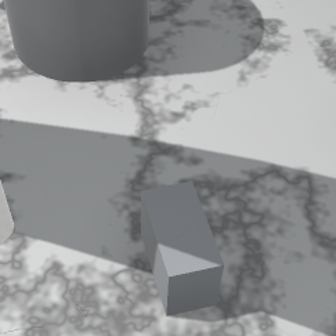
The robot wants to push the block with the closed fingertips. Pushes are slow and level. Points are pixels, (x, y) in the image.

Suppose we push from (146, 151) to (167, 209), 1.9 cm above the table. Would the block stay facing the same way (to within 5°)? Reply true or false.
true
